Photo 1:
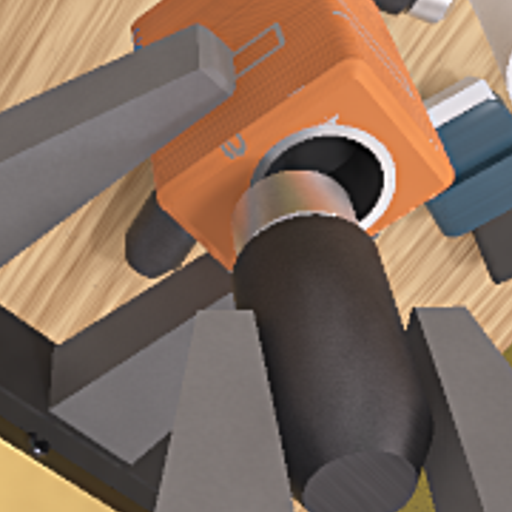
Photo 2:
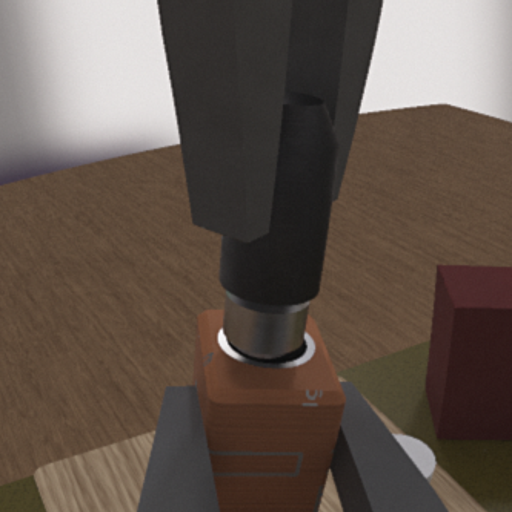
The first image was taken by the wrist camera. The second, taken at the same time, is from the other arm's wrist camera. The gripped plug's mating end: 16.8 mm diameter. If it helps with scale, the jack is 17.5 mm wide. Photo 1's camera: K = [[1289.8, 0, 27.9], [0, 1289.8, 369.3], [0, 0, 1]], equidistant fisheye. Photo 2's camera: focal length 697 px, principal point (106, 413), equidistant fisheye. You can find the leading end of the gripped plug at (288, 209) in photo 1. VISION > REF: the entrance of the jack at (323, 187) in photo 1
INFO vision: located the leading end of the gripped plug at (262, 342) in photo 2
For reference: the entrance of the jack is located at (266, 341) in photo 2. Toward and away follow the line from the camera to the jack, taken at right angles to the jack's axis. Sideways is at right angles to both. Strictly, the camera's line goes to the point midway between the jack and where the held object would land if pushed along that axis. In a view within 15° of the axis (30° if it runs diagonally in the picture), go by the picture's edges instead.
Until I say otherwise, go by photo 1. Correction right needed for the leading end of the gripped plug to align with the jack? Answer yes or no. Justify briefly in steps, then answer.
Tip at (288, 209), jack at (323, 187)
Gap along the axis ≈ 2.7 mm
Pushed straight in, it lands at (285, 197)
Its miss has a component of 38.7 px left
Scale that way ≈ 7.15 px/mm
Offset = 38.7 / 7.15 = 5.4 mm
=> yes
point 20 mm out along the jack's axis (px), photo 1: (351, 280)
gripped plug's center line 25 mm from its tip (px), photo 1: (321, 332)
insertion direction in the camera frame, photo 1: [-0.01, -0.70, 0.72]
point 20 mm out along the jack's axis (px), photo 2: (277, 256)
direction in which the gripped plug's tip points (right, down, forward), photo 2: [0.01, 0.79, 0.61]
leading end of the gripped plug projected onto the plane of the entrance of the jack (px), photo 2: (260, 353)
